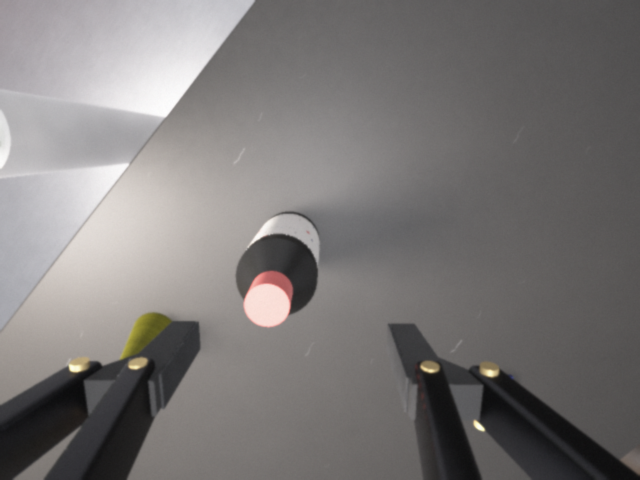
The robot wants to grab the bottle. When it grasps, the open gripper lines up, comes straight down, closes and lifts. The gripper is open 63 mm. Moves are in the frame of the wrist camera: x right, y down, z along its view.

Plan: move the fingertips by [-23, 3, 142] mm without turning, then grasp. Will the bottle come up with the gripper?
Yes.
